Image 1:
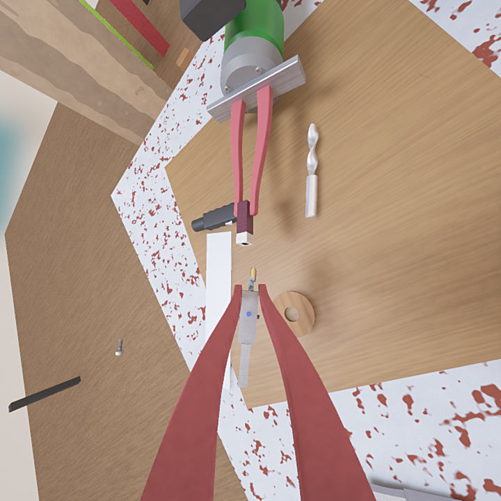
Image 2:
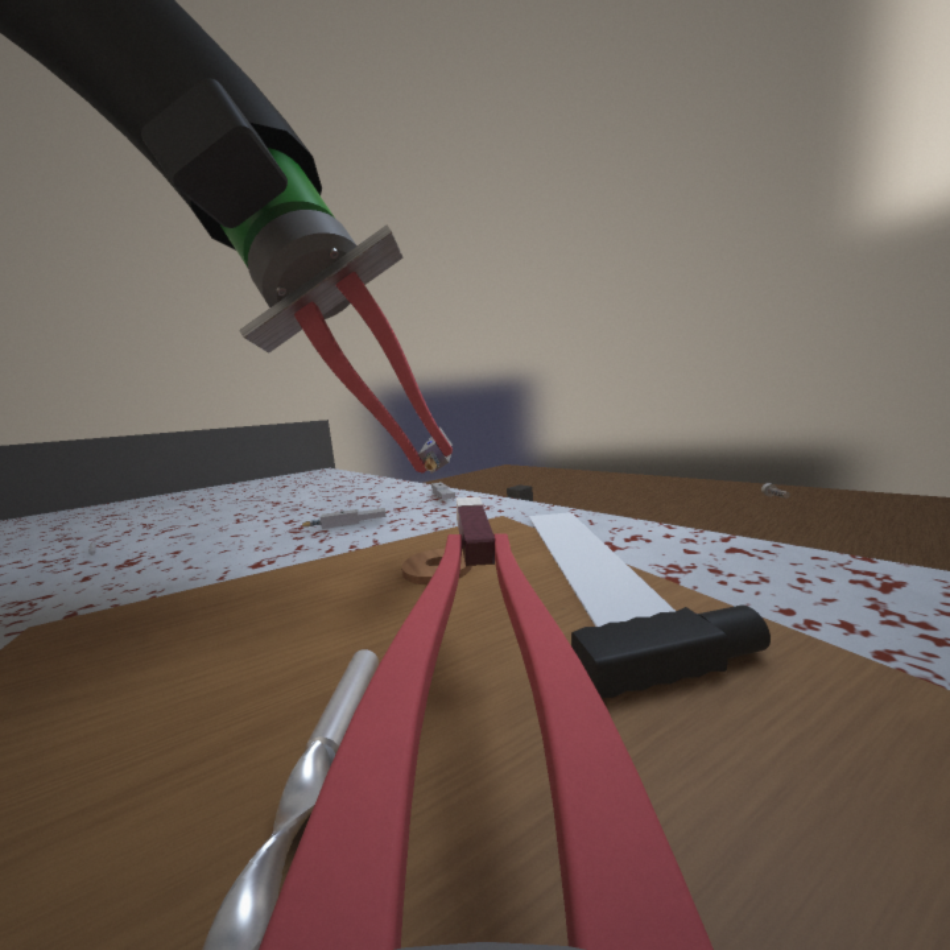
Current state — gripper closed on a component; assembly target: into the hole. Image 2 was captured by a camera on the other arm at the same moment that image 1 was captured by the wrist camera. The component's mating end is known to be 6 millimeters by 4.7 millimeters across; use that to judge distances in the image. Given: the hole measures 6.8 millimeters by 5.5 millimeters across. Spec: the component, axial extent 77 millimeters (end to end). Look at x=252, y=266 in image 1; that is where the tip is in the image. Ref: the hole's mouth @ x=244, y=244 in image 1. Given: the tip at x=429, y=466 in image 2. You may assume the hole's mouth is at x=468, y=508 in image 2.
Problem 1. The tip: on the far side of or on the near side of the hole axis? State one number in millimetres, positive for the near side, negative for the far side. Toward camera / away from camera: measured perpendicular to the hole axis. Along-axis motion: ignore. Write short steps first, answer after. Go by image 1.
Image 1: tip at x=252, y=266, hole at x=244, y=244
Image 2: tip at x=429, y=466, hole at x=468, y=508
Let g be the gap along the axis, d the offset away from image 1's camera, and s the offset to the right in image 1
s ≈ 6.4 mm
In image 1 it looks 16.5 mm out along the axis: 0.95 g + 0.3 d - 0.01 s = 16.5
In image 2 it looks 24.7 mm out along the axis: 0.42 g - 0.85 d - 0.31 s = 24.7
Solving: g = 23.7 mm, d = -19.7 mm
Answer: +19.7

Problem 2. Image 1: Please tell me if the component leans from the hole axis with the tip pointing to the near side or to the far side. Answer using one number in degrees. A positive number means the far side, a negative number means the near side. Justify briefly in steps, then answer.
If it were straight, the component would be seen about 79° from end-on
It's seen about 86° from end-on
Its tail end leans 86 - 79 = 7° to the far side, so its tip points to the near side
Answer: -7

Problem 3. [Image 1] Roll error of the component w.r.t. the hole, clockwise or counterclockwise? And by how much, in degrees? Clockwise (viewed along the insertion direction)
33 degrees clockwise

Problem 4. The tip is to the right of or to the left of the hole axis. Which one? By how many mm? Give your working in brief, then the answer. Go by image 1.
Tip at x=252, y=266, hole at x=244, y=244
Gap along the axis ≈ 23.6 mm
Pushed straight in, it lands at x=252, y=236
Its miss has a component of 8.0 px right
Scale that way ≈ 1.24 px/mm
Offset = 8.0 / 1.24 = 6.5 mm
Answer: 6.5 mm right

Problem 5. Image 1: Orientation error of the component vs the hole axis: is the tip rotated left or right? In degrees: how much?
5 degrees right
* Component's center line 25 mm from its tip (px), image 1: x=249, y=302
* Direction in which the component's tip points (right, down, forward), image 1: [0.09, -0.98, 0.16]
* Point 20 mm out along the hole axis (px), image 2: x=463, y=492
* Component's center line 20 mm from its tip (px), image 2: x=434, y=457
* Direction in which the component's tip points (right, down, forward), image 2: [0.00, 0.28, -0.96]
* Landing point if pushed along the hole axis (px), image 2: x=430, y=483

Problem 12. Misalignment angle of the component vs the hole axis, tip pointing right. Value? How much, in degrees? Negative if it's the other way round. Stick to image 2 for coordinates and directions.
-7

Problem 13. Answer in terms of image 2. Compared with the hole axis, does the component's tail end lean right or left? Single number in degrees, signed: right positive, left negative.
+7
